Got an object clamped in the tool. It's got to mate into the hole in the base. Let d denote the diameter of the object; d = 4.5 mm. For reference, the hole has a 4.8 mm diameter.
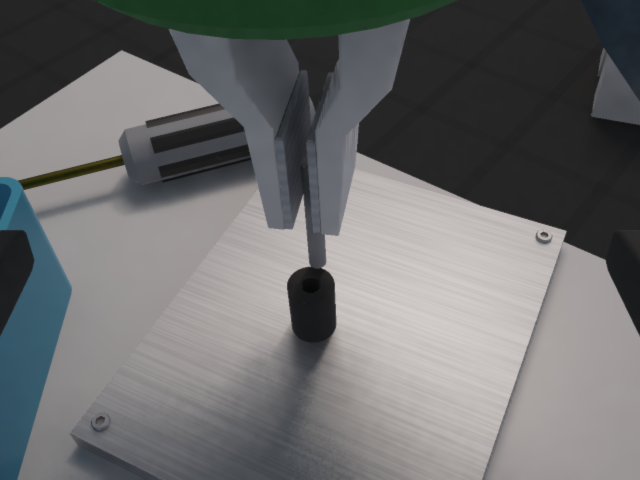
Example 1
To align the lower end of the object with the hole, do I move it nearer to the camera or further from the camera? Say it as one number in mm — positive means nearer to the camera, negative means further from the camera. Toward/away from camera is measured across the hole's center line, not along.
6.2
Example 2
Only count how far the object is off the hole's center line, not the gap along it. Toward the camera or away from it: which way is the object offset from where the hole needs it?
Away
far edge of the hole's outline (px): (310, 277)
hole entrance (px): (310, 284)
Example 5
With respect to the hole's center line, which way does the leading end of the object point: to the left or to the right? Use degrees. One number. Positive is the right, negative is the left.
0
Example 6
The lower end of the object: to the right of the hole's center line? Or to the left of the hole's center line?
right
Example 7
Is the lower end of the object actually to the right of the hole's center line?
yes
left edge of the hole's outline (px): (301, 285)
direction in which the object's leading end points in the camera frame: [0.04, 0.67, 0.74]
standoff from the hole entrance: 1.4 mm
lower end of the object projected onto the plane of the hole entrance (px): (318, 265)
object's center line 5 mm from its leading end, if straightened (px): (316, 248)
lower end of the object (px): (317, 261)
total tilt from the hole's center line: 0°
